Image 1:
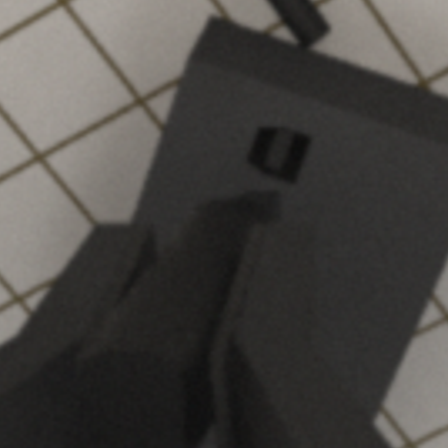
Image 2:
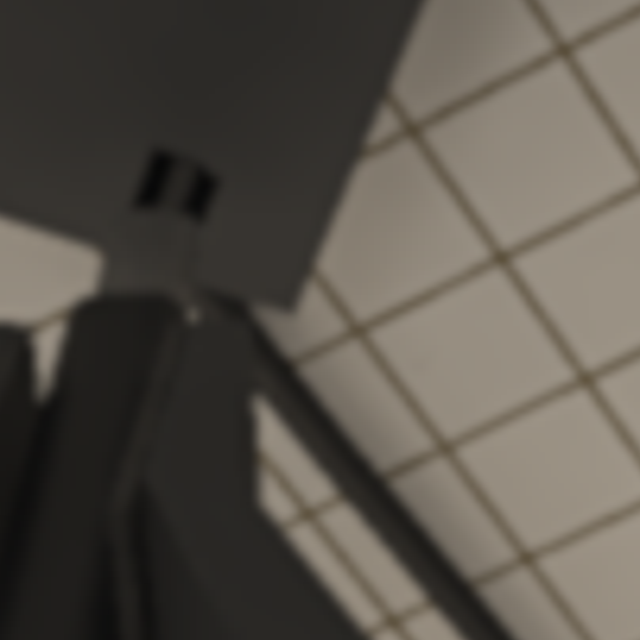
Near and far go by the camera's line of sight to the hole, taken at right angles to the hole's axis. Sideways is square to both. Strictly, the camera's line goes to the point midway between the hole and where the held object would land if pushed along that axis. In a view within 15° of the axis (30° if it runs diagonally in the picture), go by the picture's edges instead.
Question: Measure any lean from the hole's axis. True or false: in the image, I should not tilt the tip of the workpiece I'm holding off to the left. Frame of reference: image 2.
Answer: True
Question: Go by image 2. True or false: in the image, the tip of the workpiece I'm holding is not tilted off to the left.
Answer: False
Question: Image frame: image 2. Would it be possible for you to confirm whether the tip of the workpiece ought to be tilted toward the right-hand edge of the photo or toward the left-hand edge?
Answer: It ought to be tilted toward the right-hand edge.
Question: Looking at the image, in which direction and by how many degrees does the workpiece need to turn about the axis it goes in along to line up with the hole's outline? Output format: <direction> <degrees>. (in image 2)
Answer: clockwise 22
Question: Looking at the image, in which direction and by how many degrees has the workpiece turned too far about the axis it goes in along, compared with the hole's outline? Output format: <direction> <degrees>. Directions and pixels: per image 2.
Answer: counterclockwise 22
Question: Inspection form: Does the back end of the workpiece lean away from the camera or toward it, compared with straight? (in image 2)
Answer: The back end leans 14° away from the camera.
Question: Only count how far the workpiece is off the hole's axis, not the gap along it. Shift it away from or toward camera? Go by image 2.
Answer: Away
